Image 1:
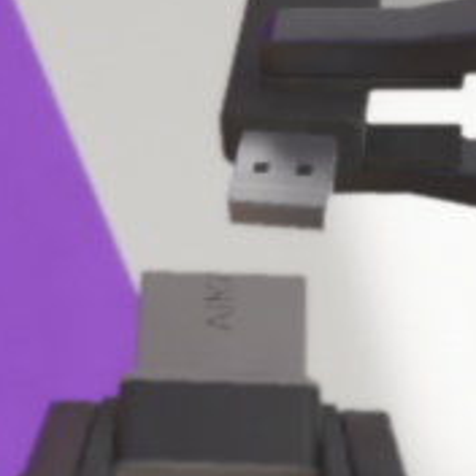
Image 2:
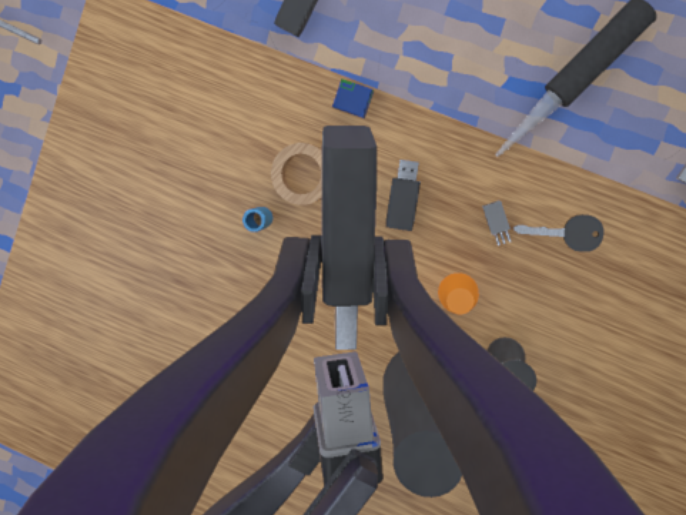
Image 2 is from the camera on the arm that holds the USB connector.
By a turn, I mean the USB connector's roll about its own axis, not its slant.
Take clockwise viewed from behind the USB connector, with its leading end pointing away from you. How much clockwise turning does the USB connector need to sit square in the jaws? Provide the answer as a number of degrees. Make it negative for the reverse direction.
4.1
